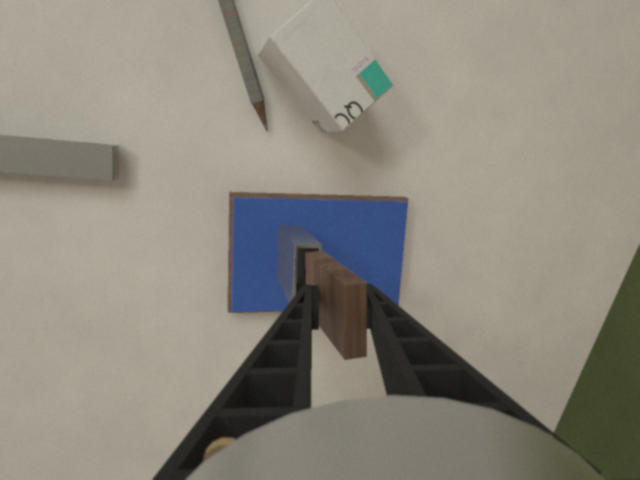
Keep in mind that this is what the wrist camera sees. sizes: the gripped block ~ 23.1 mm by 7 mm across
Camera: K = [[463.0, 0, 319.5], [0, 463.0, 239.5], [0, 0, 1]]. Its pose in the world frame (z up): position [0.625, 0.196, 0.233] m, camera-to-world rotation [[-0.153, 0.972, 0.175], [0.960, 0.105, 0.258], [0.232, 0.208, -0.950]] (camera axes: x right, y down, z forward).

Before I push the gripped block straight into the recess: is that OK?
No. Tilt the gripped block's rear end 2° left, pivoting on its tip. Twist it 4° clockwise, as seen from its rear end. Shift the gripped block 3.1 mm toward the bottom of the picture. Then guide it straight in.
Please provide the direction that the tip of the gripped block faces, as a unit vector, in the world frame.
[0.04, -0.03, -1.00]
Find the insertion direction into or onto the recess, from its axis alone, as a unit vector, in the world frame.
[0.00, 0.00, -1.00]
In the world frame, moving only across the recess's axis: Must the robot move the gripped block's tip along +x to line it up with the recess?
yes
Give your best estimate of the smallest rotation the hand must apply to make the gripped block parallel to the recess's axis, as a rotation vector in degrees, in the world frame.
[2, 2, 0]
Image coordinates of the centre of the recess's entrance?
(307, 276)
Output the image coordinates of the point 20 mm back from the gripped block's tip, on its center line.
(329, 295)
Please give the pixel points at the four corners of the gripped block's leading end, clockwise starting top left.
(305, 252), (322, 250), (324, 308), (306, 310)
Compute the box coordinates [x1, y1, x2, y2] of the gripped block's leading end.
[305, 250, 324, 310]
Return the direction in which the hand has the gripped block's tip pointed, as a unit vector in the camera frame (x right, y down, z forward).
[-0.27, -0.17, 0.95]
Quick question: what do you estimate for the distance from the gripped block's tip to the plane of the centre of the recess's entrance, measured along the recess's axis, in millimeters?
15.9 mm
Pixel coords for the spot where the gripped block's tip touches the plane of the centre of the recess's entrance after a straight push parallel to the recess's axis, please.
(306, 269)
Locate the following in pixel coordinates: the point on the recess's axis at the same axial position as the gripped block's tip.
(315, 288)
